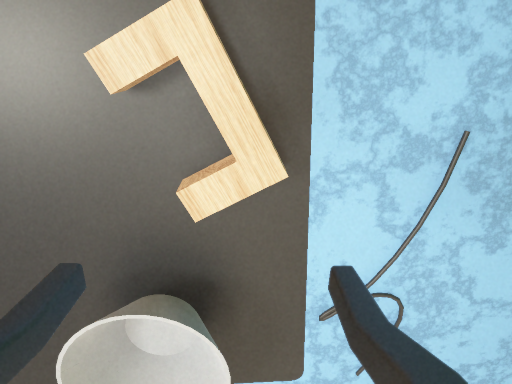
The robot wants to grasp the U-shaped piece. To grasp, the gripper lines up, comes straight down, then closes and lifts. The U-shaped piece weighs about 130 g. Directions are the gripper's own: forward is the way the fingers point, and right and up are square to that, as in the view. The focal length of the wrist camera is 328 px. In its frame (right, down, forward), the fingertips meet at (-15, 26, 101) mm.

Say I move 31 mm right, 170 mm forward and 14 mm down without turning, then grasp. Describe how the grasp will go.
A finger hits the U-shaped piece on the way in.

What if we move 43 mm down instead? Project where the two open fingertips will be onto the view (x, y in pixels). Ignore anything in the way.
(104, 378) and (315, 377)

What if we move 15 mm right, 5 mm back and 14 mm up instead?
(123, 245) and (390, 248)

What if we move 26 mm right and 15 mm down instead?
(173, 316) and (400, 316)

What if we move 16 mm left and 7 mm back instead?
(15, 291) and (280, 293)

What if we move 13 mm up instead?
(77, 240) and (333, 243)
